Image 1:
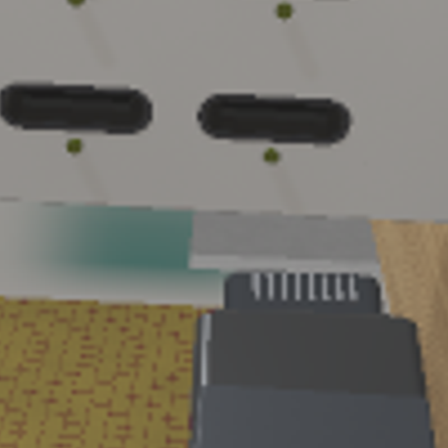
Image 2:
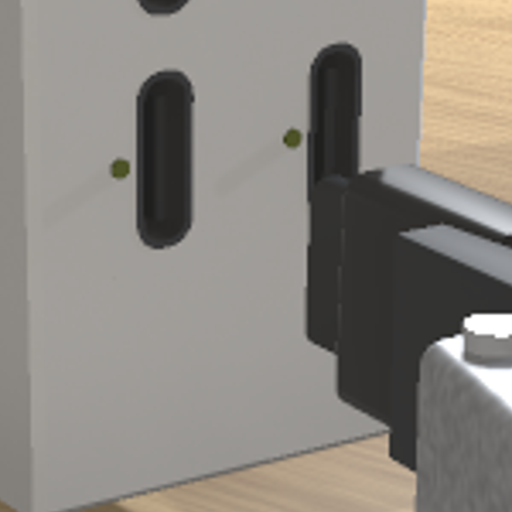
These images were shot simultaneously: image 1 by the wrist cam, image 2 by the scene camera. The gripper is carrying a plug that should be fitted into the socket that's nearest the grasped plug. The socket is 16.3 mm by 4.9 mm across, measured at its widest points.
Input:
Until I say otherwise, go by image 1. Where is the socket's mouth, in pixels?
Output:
x=274, y=119
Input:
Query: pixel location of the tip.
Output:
x=302, y=287
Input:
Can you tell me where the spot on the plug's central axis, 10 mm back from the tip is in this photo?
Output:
x=306, y=363
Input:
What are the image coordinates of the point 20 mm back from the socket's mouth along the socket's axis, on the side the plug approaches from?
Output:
x=273, y=235
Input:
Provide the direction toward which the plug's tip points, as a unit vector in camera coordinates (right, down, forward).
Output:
[-0.05, -0.44, 0.90]
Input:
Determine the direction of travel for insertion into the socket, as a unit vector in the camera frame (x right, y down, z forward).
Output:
[-0.02, -0.44, 0.90]
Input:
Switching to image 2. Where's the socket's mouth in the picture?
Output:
x=165, y=160
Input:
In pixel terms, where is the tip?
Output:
x=325, y=259
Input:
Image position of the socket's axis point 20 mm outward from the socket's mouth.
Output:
x=282, y=209
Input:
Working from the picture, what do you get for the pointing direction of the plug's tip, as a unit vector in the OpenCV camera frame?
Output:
[-0.49, -0.35, 0.80]
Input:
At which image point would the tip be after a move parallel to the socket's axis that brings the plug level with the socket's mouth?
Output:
x=162, y=189
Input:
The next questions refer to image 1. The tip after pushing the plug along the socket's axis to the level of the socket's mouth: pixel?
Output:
x=298, y=122
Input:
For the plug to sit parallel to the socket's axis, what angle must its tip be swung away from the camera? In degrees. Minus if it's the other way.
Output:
0
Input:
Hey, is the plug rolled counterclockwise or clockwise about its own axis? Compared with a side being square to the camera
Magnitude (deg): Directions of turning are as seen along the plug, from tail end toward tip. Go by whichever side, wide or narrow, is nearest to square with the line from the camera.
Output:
Clockwise, 7°
